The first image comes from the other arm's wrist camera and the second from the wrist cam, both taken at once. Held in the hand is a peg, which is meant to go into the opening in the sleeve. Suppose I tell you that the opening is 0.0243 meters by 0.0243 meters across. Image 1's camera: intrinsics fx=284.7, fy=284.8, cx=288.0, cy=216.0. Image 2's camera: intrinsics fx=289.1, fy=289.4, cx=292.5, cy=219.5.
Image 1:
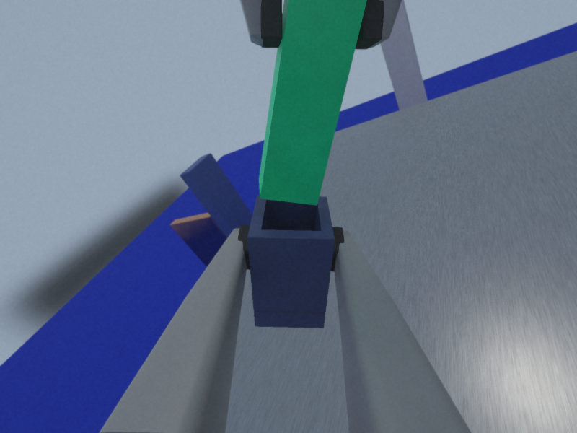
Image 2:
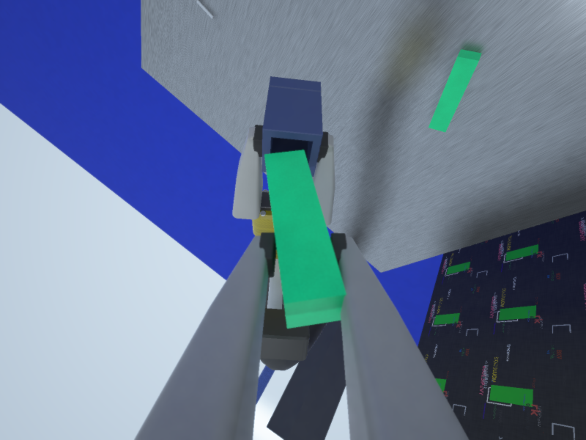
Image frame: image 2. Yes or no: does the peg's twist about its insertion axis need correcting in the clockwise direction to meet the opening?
Yes
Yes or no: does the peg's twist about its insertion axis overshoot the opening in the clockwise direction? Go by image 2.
No
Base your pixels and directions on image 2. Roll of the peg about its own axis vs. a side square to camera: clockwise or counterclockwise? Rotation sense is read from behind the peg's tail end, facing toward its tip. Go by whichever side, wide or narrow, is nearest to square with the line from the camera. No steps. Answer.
Clockwise
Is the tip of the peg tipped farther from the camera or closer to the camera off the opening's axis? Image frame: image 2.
Farther
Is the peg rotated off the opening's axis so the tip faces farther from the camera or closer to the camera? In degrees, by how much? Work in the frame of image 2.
Farther, 7.4°
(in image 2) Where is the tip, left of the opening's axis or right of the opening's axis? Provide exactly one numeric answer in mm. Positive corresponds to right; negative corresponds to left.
-2.5
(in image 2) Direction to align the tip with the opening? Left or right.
Right
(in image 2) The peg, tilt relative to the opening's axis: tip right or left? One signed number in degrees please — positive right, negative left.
-9.7
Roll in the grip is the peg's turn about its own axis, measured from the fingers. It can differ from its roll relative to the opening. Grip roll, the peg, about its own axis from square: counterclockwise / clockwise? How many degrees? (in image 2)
Counterclockwise, 0.6°
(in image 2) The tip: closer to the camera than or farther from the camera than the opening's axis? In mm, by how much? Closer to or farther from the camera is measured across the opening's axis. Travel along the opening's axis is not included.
0.0 mm
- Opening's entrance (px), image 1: (291, 214)
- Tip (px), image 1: (286, 191)
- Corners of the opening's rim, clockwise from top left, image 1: (266, 200), (317, 200), (321, 230), (261, 229)
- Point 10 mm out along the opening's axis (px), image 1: (291, 194)
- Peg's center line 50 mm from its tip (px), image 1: (311, 56)
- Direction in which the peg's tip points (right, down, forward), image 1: [-0.18, 0.89, 0.42]
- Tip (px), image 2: (285, 168)
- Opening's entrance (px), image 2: (290, 155)
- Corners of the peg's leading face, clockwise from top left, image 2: (264, 154), (304, 149), (304, 180), (268, 184)
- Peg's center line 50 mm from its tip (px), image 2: (298, 233)
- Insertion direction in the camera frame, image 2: [0.03, -0.82, 0.58]
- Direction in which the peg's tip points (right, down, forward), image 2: [-0.14, -0.74, 0.66]
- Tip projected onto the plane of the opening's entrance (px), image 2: (286, 154)
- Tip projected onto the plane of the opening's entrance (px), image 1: (285, 214)
